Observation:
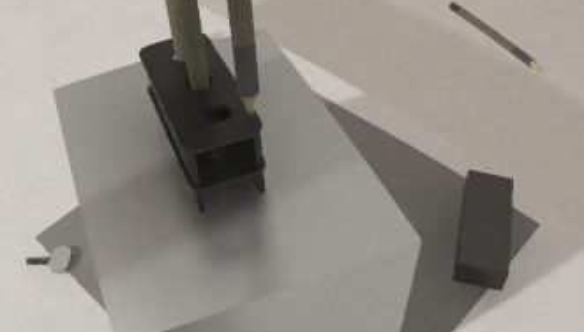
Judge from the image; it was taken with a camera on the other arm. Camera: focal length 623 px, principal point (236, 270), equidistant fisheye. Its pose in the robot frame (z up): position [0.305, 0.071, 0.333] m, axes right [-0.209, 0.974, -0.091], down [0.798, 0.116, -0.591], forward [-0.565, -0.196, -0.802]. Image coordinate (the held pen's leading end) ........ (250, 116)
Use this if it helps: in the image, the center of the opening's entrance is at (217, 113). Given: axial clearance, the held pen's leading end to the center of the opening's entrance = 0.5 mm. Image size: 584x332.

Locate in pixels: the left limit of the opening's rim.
(203, 115)
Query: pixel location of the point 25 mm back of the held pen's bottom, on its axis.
(246, 68)
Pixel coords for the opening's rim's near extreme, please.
(218, 122)
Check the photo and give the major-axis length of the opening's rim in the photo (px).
28
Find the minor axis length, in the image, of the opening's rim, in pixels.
18
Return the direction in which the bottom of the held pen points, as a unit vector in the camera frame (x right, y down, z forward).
[0.09, 0.59, 0.80]
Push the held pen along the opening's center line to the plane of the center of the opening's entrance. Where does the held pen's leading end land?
(251, 117)
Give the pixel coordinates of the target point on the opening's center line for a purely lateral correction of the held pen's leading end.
(217, 112)
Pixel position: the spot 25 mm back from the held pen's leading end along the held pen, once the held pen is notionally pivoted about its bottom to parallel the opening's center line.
(246, 68)
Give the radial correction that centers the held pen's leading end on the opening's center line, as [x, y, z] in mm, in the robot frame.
[-1.1, -15.0, 0.0]
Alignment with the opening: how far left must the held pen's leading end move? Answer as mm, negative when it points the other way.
14.0
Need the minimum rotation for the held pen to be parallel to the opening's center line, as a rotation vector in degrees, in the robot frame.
[0, 0, 0]
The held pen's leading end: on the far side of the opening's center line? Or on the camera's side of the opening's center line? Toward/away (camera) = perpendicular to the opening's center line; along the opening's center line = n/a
Camera's side
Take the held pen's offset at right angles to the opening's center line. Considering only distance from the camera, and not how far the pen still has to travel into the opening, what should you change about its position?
Move it farther from the camera
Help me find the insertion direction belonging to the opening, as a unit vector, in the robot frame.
[0.00, 0.00, -1.00]
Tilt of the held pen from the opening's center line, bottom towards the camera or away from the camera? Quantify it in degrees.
0°
